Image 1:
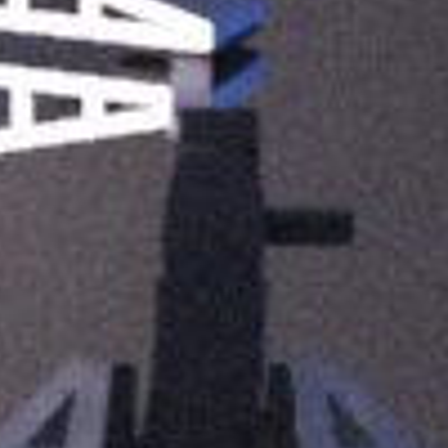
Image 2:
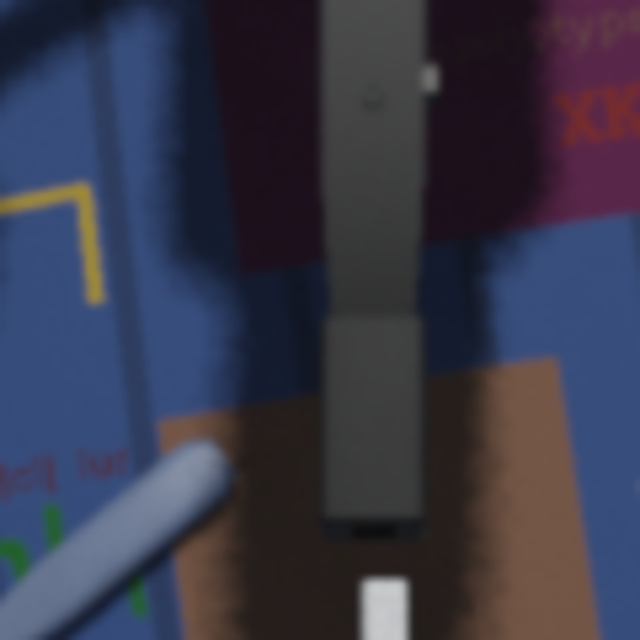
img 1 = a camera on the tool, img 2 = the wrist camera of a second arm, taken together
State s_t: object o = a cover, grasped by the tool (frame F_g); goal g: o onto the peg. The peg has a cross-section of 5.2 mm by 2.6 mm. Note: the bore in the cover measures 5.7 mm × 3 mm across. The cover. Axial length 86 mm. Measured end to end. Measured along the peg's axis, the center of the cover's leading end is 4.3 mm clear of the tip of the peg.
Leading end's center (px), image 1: (218, 133)
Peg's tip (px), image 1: (189, 127)
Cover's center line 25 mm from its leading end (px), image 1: (215, 213)
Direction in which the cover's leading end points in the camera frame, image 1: [0.03, -0.37, 0.93]
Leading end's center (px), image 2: (373, 532)
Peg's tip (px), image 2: (384, 586)
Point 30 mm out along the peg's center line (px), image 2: (384, 160)
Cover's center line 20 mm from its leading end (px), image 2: (374, 251)
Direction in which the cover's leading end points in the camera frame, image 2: [0.00, 1.00, -0.05]
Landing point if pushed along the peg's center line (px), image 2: (373, 594)
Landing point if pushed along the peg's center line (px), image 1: (218, 122)
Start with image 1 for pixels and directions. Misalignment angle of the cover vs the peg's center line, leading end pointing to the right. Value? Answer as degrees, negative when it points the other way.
1.3
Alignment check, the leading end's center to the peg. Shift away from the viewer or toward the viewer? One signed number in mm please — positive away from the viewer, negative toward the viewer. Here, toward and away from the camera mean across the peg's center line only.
0.7
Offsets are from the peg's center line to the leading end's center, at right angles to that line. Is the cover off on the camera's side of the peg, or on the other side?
the camera's side
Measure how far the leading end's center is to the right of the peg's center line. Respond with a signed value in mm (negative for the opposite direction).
3.6
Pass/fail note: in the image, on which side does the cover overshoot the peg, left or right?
Right
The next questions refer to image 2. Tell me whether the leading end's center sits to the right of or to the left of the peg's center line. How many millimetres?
0.7 mm left
